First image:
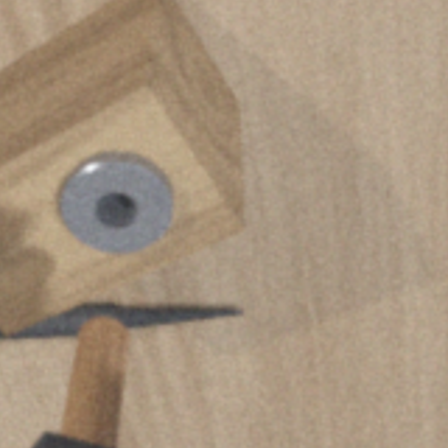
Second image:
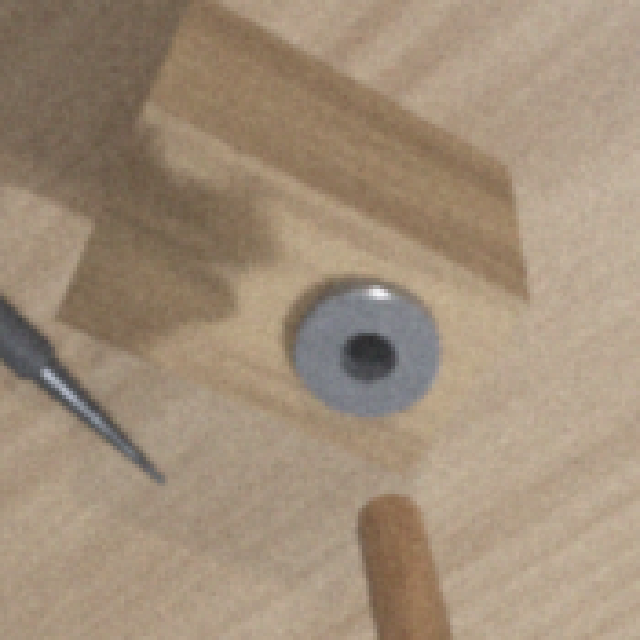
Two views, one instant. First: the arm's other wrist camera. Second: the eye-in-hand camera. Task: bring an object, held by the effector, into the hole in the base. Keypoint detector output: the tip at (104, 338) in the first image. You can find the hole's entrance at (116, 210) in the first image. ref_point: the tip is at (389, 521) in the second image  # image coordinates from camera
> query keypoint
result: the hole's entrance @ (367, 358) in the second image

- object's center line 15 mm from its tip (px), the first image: (94, 398)
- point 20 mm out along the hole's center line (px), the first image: (107, 280)
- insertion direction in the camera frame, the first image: [0.13, -0.71, 0.69]
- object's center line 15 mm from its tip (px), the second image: (406, 598)
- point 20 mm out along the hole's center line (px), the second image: (364, 439)
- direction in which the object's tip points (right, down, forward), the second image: [-0.13, -0.59, 0.80]
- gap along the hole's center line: 38.1 mm
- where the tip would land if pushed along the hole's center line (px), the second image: (392, 353)
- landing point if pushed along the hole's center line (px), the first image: (121, 195)

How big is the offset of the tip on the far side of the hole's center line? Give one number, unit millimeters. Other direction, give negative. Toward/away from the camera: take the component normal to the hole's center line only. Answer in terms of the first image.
-3.5

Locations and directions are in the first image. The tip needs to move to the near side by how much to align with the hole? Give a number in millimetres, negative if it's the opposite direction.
-3.5

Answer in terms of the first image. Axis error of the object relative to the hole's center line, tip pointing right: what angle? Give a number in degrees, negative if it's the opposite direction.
+1

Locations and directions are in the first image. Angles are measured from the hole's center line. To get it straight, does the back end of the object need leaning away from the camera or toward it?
Away from the camera
